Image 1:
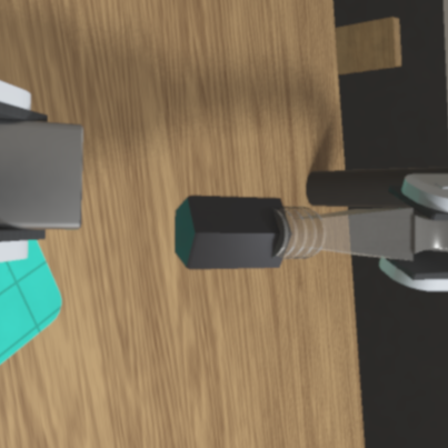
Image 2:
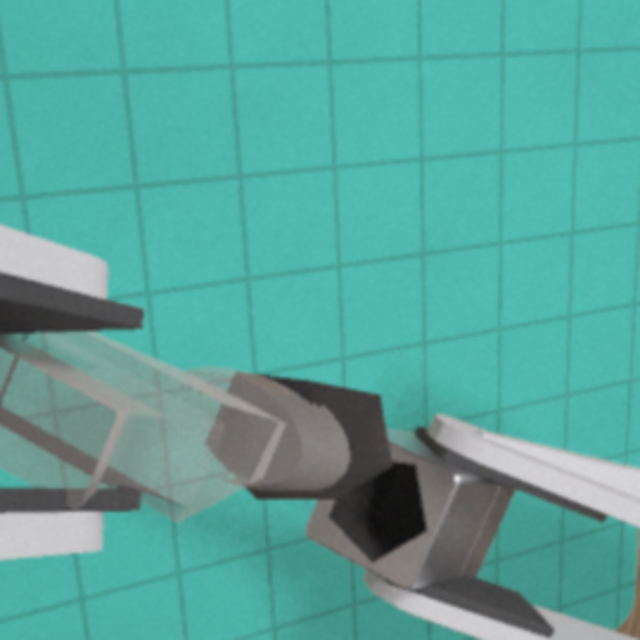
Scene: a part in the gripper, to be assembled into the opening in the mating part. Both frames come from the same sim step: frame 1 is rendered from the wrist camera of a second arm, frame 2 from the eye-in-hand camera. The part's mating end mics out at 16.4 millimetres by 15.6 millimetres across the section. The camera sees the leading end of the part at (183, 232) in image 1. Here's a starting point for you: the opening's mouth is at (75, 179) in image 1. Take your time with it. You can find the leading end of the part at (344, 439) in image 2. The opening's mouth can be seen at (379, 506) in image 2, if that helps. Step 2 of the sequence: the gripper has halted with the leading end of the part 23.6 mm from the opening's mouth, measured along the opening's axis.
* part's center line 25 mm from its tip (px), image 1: (283, 232)
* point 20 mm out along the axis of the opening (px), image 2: (323, 506)
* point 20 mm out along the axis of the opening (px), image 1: (167, 183)
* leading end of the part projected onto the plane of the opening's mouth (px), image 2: (409, 446)
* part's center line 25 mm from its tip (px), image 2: (255, 430)
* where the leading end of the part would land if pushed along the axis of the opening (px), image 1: (74, 231)

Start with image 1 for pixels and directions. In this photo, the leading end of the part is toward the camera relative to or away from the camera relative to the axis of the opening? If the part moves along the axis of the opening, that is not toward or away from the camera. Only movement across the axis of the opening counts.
toward
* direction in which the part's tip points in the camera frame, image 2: [0.30, 0.02, 0.95]

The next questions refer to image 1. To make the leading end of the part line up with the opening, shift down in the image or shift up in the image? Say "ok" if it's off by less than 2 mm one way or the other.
up

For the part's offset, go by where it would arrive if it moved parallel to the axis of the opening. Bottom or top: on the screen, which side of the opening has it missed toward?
bottom
